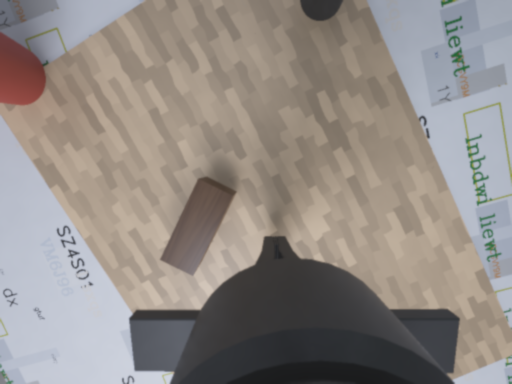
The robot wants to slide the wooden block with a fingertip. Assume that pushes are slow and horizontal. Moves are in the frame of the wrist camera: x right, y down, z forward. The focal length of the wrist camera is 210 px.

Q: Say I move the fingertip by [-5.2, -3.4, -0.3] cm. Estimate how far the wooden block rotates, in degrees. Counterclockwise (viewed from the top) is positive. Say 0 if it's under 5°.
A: 32

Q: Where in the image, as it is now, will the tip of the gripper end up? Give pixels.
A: [210, 206]

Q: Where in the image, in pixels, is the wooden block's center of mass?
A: [200, 224]

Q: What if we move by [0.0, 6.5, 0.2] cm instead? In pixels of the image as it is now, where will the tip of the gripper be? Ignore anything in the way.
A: [274, 326]
